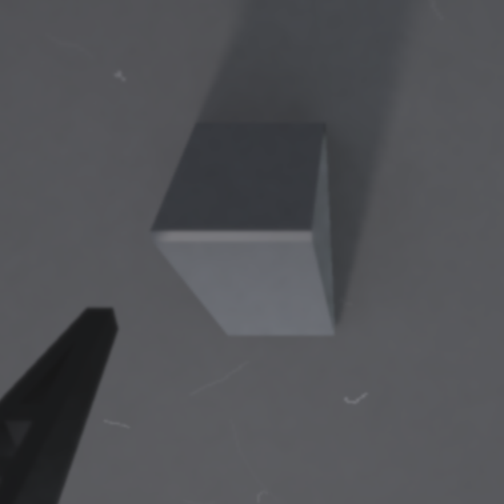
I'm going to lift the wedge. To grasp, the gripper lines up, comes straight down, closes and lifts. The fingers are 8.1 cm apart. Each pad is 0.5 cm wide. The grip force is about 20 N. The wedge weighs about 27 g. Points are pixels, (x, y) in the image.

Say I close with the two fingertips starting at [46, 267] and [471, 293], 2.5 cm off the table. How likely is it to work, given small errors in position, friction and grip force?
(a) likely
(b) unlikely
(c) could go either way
c
